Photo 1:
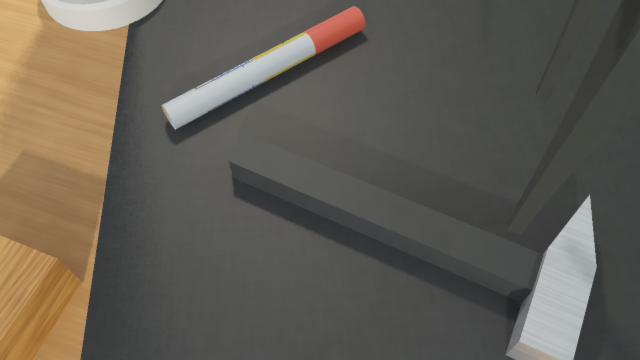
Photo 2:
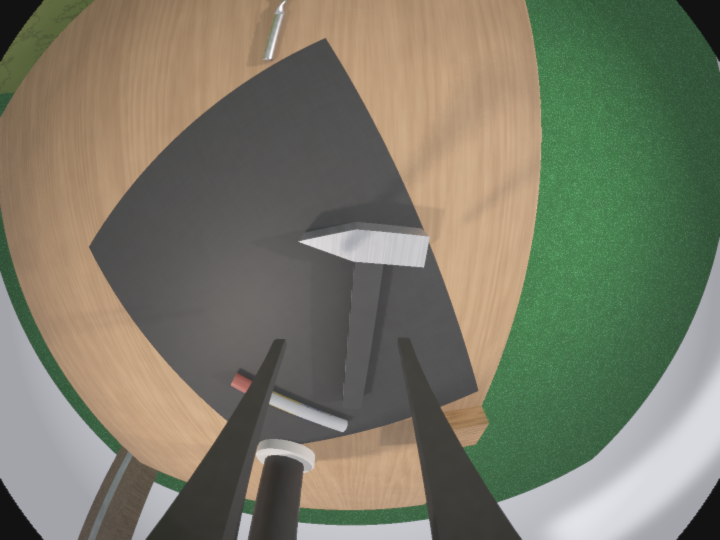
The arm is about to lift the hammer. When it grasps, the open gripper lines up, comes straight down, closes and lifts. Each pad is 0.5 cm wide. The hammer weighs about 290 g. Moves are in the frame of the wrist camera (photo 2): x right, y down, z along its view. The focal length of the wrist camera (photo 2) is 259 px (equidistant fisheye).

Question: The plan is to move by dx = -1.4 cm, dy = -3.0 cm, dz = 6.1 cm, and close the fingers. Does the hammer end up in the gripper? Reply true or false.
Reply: false

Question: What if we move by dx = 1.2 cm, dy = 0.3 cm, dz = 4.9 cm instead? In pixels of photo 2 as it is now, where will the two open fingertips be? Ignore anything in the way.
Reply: [320, 328] and [404, 326]

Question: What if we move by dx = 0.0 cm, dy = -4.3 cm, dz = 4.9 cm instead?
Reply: [303, 264] and [388, 262]

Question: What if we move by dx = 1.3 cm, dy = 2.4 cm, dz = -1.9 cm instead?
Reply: [304, 398] and [426, 394]

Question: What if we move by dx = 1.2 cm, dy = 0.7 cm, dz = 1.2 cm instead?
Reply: [311, 348] and [414, 345]

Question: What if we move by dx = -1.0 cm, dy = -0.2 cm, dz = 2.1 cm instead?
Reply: [280, 330] and [377, 329]

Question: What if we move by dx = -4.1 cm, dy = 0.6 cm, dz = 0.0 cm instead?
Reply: [222, 346] and [321, 350]

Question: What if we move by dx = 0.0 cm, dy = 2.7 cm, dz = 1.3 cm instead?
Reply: [294, 376] and [393, 376]

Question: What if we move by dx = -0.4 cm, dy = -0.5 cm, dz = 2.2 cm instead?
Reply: [288, 325] and [386, 324]
